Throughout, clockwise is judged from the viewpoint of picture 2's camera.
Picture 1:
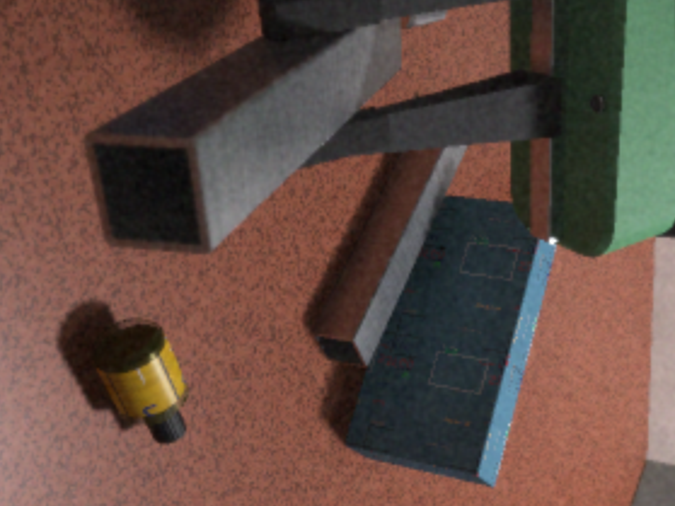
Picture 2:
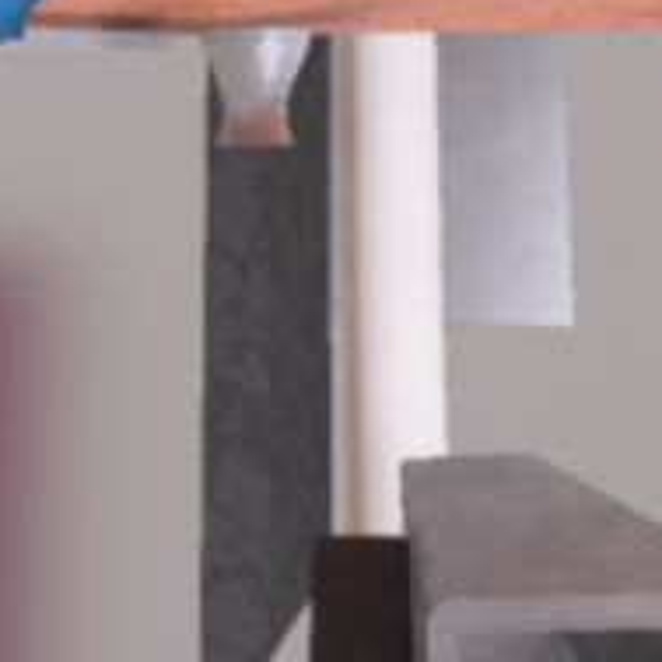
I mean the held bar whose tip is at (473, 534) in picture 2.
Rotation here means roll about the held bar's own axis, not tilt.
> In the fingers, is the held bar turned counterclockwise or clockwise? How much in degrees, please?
Counterclockwise, 2°
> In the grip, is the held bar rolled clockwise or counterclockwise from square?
Counterclockwise
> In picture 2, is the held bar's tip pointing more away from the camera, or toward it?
Away
